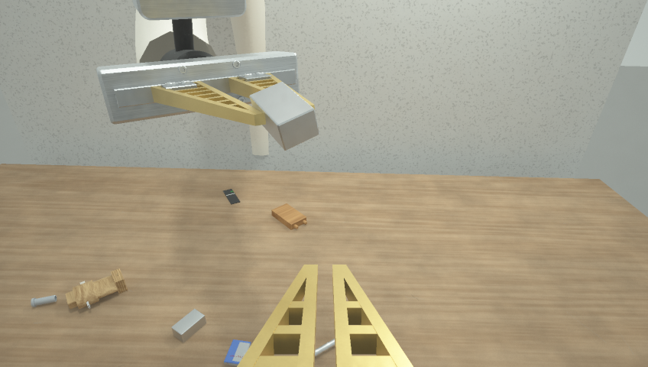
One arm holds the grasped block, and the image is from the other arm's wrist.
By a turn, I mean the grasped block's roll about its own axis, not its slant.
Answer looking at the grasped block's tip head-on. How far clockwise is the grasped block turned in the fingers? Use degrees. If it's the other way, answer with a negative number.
-15.7
